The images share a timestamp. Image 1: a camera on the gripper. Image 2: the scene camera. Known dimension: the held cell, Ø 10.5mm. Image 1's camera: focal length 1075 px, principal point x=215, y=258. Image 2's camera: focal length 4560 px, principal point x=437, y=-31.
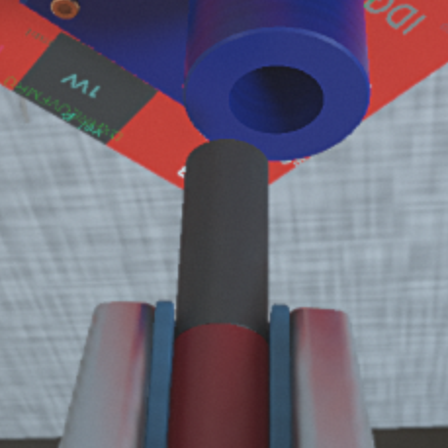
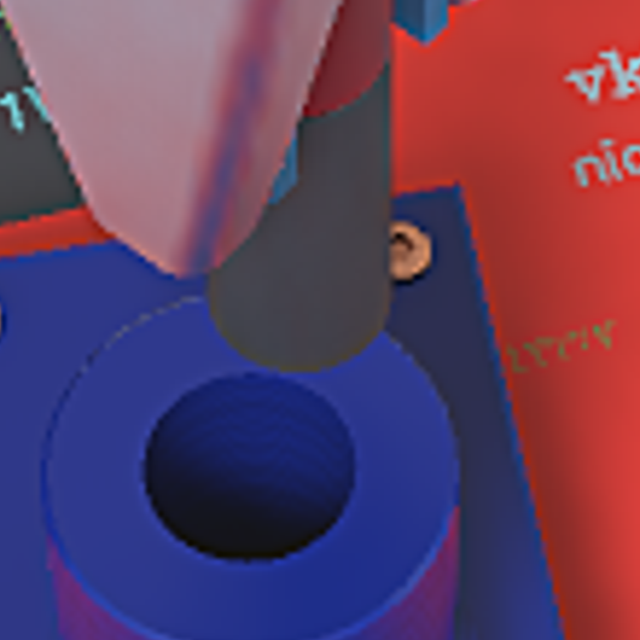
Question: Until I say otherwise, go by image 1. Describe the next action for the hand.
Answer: Move the held cell 6.1 mm right and 0.9 mm towards the camera. Then guide it straight in.
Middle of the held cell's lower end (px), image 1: x=227, y=165
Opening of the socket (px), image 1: x=276, y=100
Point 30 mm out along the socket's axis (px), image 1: x=276, y=291
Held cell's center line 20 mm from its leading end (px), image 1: x=222, y=298
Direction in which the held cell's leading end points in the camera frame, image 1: [0.03, -0.80, 0.60]
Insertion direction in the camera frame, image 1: [0.03, -0.80, 0.60]
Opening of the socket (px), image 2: x=249, y=466
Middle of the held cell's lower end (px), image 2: x=299, y=295
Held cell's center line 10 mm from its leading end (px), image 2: x=296, y=203
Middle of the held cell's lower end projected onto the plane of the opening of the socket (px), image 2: x=302, y=385
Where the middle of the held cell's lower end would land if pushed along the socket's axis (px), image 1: x=229, y=105
